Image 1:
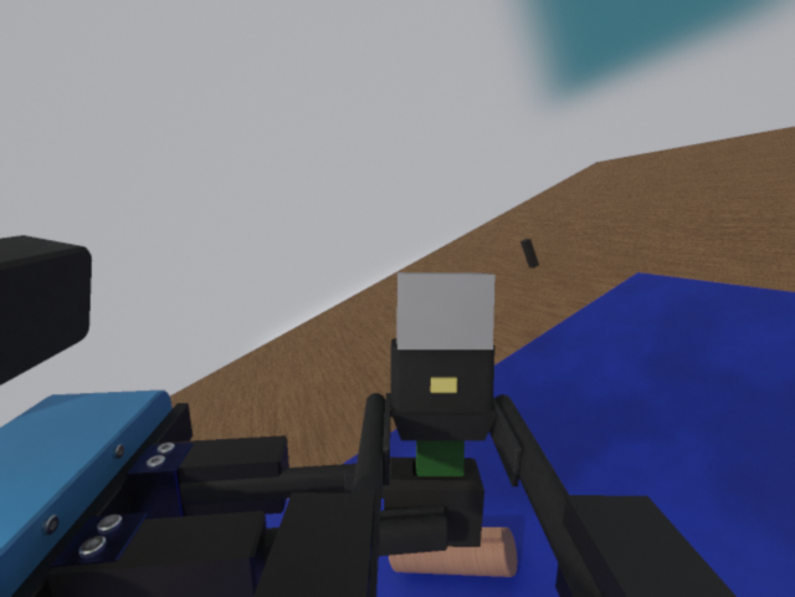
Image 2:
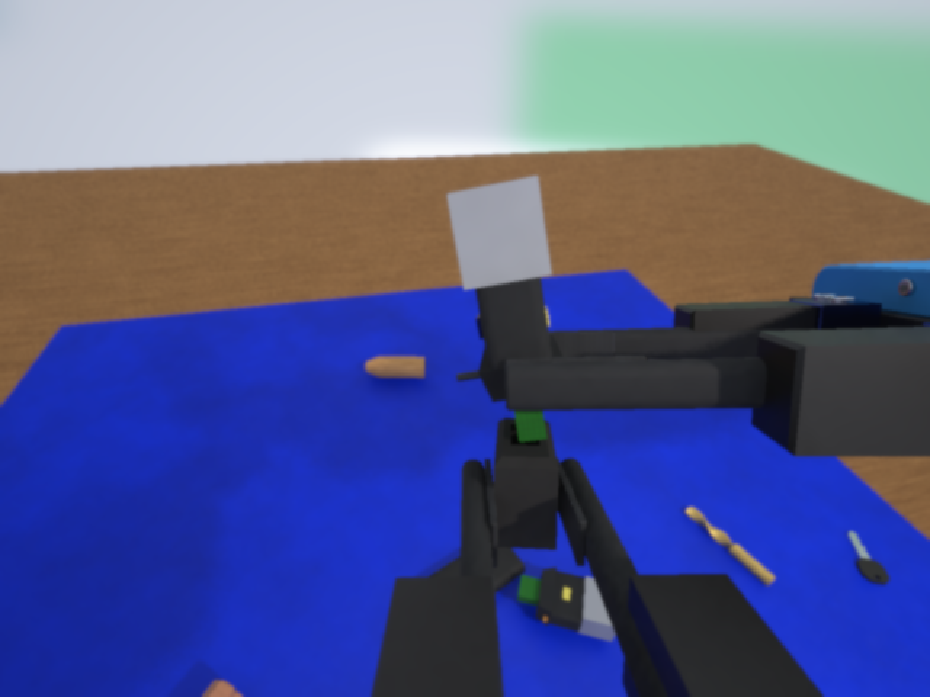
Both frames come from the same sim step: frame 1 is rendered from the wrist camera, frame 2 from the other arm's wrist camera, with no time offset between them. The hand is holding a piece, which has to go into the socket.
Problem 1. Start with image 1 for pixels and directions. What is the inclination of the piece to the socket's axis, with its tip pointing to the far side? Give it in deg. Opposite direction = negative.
-9
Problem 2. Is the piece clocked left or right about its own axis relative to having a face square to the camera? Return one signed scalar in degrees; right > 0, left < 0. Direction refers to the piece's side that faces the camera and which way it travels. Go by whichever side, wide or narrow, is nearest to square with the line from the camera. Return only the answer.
7
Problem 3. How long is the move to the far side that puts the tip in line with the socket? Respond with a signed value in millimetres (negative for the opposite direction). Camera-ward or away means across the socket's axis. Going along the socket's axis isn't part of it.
2.1
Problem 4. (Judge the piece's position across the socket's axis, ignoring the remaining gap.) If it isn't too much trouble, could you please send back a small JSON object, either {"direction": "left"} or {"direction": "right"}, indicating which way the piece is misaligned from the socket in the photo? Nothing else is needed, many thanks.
{"direction": "right"}
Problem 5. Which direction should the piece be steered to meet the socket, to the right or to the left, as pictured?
It should be steered to the left.
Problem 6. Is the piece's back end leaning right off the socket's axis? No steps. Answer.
no
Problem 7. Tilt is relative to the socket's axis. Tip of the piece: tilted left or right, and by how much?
Right by 2°
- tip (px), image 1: (439, 470)
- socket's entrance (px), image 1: (435, 468)
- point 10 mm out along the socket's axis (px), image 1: (436, 443)
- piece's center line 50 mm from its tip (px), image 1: (441, 328)
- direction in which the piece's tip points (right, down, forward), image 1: [-0.01, 1.00, 0.09]
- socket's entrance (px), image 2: (524, 434)
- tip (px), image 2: (532, 430)
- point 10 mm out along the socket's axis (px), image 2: (525, 401)
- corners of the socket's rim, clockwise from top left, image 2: (510, 424), (537, 424), (540, 445), (510, 444)
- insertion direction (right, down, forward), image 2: [0.01, 0.98, 0.20]
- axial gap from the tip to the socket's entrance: 0.8 mm
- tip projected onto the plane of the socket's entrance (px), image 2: (532, 433)
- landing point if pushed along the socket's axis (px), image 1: (439, 472)
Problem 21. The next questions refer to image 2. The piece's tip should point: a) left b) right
a
